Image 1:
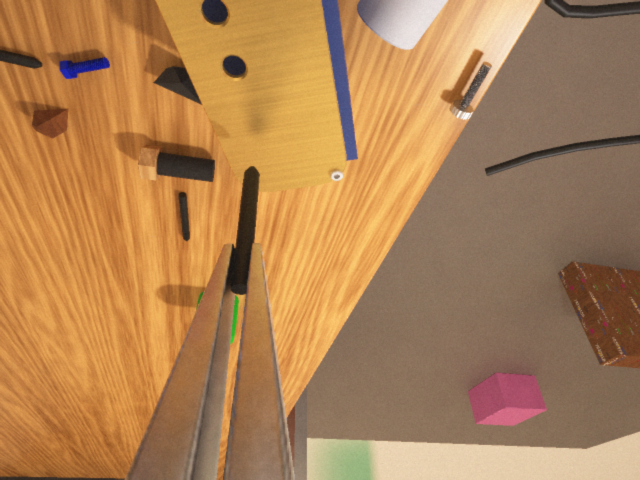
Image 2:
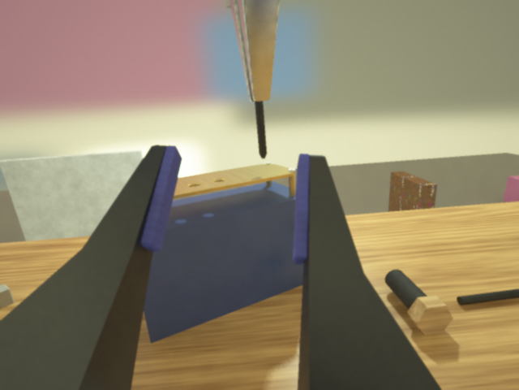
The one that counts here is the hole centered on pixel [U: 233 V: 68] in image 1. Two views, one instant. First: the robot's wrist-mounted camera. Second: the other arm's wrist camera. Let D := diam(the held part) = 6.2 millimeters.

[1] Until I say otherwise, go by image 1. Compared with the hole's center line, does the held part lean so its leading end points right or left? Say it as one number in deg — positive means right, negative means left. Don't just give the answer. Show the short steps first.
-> Leading end at (252, 168)
50 mm back along its center line: (242, 270)
If it were straight, that would be at (239, 272)
The difference has a component of 2.1 px right
At about 3.15 px/mm, that's 2.1 / 3.15 = 0.7 mm
Its tail end leans asin(0.7 / 50) = 1° that way, so its leading end points left
So: -1

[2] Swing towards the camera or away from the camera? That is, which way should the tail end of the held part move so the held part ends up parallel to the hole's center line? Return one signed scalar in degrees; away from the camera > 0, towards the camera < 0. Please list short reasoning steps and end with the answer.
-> If it were straight, the held part would be seen about 42° from end-on
It's seen about 41° from end-on
Its tail end leans 42 - 41 = 1° towards the camera, so its leading end points away from the camera
So: 1

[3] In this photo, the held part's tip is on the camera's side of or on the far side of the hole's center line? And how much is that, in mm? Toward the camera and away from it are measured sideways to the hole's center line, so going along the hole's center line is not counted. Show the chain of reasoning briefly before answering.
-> Image 1: leading end at (252, 168), hole at (233, 68)
Image 2: leading end at (263, 158), hole at (219, 180)
Let g be the gap along the axis, d the offset away from image 1's camera, and s the offset to the right in image 1
s ≈ 12.3 mm
In image 1 it looks 34.1 mm out along the axis: 0.5 g + 0.86 d - 0.07 s = 34.1
In image 2 it looks 13.1 mm out along the axis: 0.97 g - 0.03 d + 0.23 s = 13.1
Solving: g = 11.6 mm, d = 33.9 mm
So: far side, 33.9 mm
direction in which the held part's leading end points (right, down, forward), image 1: [-0.04, -0.77, 0.64]
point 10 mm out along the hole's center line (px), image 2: (217, 167)
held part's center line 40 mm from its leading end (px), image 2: (258, 103)
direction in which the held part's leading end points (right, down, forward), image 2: [0.08, 0.96, 0.28]
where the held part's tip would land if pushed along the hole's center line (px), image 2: (264, 173)
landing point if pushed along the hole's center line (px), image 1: (254, 149)

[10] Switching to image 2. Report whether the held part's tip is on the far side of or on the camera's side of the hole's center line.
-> far side

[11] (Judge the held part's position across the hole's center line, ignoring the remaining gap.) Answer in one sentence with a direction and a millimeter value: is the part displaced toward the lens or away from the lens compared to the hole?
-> It is displaced 10.4 mm away from the lens.
